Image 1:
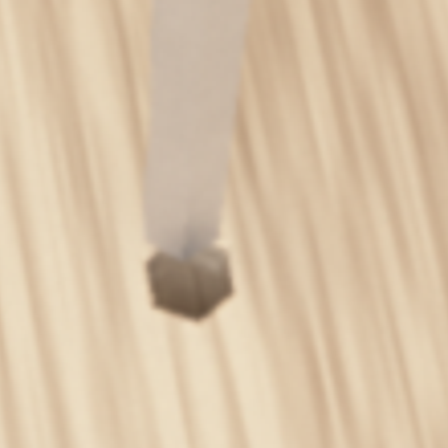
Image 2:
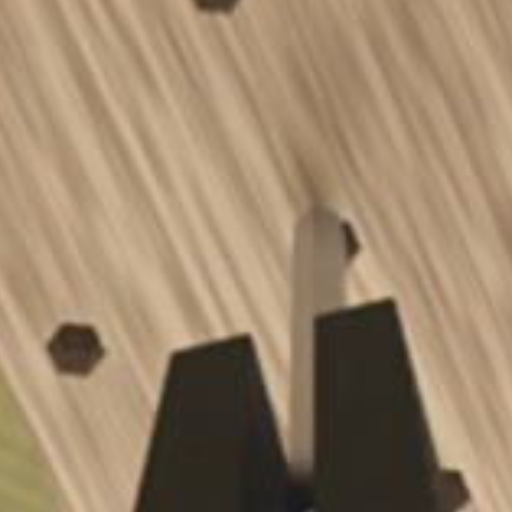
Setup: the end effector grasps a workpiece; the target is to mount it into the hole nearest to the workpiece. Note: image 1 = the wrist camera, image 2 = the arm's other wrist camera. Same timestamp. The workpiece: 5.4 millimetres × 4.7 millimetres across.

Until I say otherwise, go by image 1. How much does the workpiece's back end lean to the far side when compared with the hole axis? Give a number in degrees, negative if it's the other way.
0

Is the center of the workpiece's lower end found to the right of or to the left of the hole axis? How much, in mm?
Left, 0.9 mm

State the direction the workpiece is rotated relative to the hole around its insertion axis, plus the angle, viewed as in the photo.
clockwise, 9°

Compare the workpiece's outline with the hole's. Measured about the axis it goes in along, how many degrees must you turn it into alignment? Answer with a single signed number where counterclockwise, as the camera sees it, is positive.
+9 degrees

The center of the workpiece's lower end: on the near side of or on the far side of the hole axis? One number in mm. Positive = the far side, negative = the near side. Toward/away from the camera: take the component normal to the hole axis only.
2.6

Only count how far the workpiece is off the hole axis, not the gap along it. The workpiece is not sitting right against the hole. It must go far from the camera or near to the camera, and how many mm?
Near to the camera, by 2.6 mm.
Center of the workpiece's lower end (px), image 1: [181, 222]
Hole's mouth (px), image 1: [189, 275]
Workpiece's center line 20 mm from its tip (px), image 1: [190, 112]
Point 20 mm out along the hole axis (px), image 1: [200, 172]
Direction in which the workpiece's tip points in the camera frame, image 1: [-0.01, 0.43, 0.90]
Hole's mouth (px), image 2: [331, 244]
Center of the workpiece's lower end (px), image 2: [319, 229]
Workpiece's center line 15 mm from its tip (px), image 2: [319, 281]
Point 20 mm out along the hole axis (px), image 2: [333, 314]
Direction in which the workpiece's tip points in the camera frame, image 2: [-0.01, -0.20, 0.98]
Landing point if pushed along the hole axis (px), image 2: [319, 221]
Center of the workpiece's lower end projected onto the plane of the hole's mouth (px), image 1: [180, 235]
